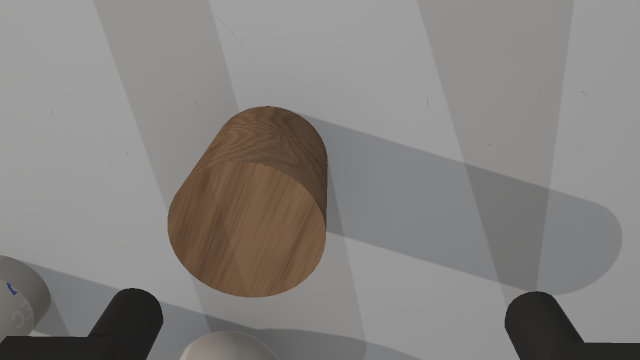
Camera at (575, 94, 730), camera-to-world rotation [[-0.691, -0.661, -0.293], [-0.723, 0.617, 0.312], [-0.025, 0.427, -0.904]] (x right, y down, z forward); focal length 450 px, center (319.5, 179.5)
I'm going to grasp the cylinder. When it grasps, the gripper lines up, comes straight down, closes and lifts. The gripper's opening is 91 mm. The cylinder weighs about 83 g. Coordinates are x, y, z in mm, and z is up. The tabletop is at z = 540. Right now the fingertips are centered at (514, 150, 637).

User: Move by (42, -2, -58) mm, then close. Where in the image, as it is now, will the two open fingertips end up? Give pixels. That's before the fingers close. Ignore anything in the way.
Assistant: (127, 127) and (383, 127)

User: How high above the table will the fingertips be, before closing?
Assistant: 39 mm

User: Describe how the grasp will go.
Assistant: It slips out as the fingers close.
